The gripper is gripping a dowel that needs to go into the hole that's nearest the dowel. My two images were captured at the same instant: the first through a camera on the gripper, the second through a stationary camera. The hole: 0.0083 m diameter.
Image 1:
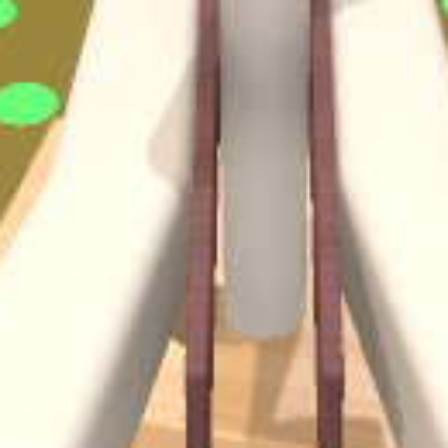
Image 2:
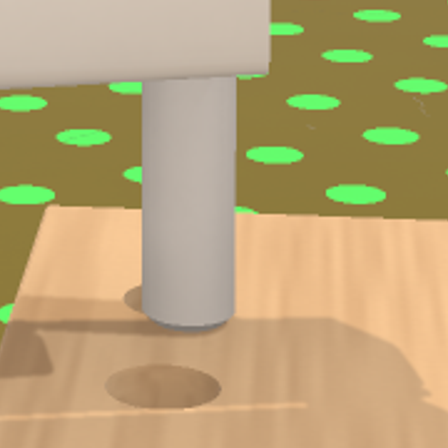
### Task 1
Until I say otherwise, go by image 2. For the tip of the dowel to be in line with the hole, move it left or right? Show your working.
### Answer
Tip at (188, 318), hole at (176, 299)
Gap along the axis ≈ 0.2 mm
Pushed straight in, it lands at (188, 320)
Its miss has a component of 12.4 px right
Scale that way ≈ 13.0 px/mm
Offset = 12.4 / 13.0 = 1.0 mm
Final answer: Left

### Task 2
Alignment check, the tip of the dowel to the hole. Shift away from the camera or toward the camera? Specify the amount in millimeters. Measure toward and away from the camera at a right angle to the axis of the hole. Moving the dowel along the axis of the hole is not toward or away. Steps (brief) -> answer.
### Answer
Image 2: tip at (188, 318), hole at (176, 299)
Image 1: tip at (264, 316), hole at (211, 318)
Let g be the gap along the axis, d the offset away from image 2's camera, and s the offset to the right in image 2
s ≈ 1.0 mm
In image 2 it looks -1.4 mm out along the axis: 0.94 g + 0.35 d = -1.4
In image 1 it looks 4.6 mm across the axis (right is positive): -0.98 d + 0.22 s = 4.6
Solving: g = 0.2 mm, d = -4.5 mm
Final answer: Away, 4.5 mm

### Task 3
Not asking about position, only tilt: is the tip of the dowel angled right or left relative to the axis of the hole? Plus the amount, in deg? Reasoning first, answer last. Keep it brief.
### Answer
Tip at (188, 318)
10 mm back along its center line: (188, 192)
If it were straight, that would be at (188, 192)
The difference has a component of 0.0 px left
At about 13.25 px/mm, that's 0.0 / 13.25 = 0.0 mm
Its top leans asin(0.0 / 10) = 0° that way
Final answer: 0 degrees
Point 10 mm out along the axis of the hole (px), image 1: (210, 232)
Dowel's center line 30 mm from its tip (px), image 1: (264, 39)
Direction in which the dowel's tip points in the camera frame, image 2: [0.01, 0.99, 0.13]
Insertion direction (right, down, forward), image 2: [0.01, 0.99, 0.13]
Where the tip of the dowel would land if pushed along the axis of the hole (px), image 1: (264, 317)
